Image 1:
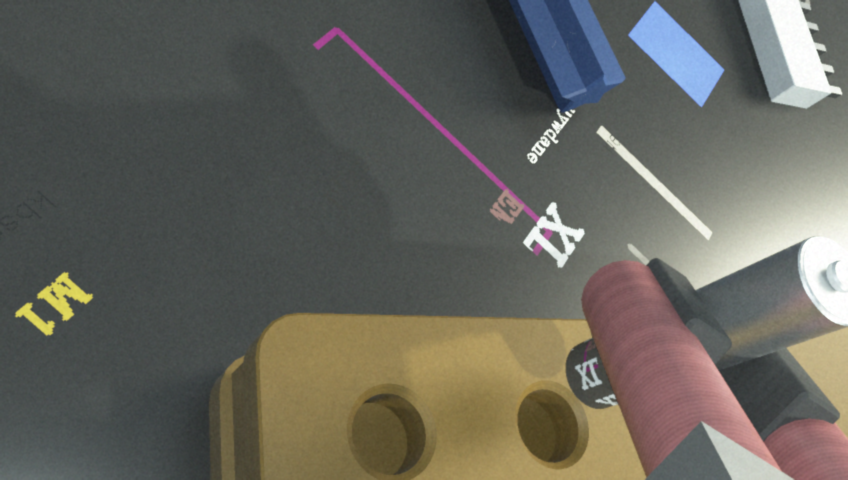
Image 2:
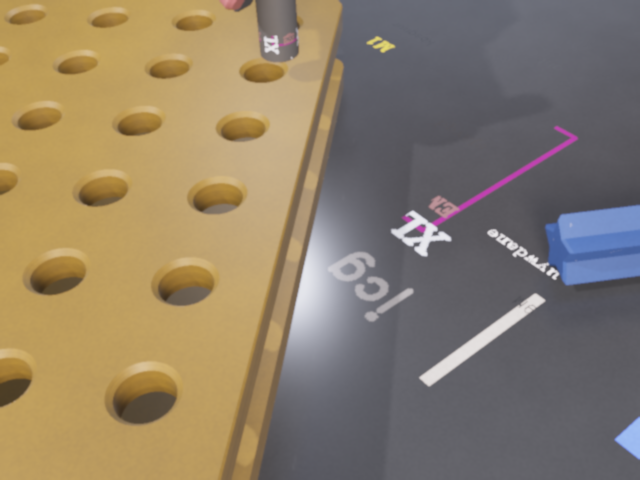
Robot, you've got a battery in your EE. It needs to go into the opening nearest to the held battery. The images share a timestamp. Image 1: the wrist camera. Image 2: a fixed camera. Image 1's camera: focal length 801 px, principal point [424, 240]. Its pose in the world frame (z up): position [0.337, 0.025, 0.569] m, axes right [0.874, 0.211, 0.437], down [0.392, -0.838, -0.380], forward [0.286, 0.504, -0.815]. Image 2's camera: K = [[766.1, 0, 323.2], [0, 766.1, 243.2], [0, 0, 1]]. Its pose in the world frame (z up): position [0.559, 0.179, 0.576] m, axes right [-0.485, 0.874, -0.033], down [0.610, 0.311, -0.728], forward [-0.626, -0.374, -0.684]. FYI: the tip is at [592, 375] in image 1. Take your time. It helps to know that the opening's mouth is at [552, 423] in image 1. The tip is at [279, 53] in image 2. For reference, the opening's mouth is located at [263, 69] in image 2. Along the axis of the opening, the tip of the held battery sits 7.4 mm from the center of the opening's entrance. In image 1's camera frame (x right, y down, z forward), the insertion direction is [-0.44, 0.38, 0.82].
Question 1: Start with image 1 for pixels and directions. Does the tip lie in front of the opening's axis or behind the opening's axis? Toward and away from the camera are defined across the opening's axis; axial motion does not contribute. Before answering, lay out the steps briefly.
Image 1: tip at [592, 375], opening at [552, 423]
Image 2: tip at [279, 53], opening at [263, 69]
Let g be the gap along the axis, d the offset away from image 1's camera, and s the offset downward in image 1
s ≈ -4.8 mm
In image 1 it looks 8.2 mm out along the axis: 0.6 g + 0.8 d + 0.02 s = 8.2
In image 2 it looks 3.9 mm out along the axis: 0.86 g - 0.5 d = 3.9
Solving: g = 7.4 mm, d = 4.9 mm
Answer: Behind
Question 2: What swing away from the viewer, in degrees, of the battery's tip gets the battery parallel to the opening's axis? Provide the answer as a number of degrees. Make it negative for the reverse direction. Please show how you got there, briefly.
Tip at [592, 375]
30 mm back along its center line: [739, 317]
If it were straight, that would be at [739, 317]
The difference has a component of 0.0 px toward the viewer
At about 5.36 px/mm, that's 0.0 / 5.36 = 0.0 mm
Its back end leans asin(0.0 / 30) = 0° that way
Answer: 0
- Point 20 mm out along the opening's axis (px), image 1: [635, 395]
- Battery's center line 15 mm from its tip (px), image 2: [275, 1]
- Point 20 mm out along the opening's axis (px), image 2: [257, 2]
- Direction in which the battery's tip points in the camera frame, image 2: [0.03, 0.73, 0.68]
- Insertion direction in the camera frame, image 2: [0.03, 0.73, 0.68]
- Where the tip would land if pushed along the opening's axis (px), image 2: [281, 77]
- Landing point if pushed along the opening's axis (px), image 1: [564, 386]
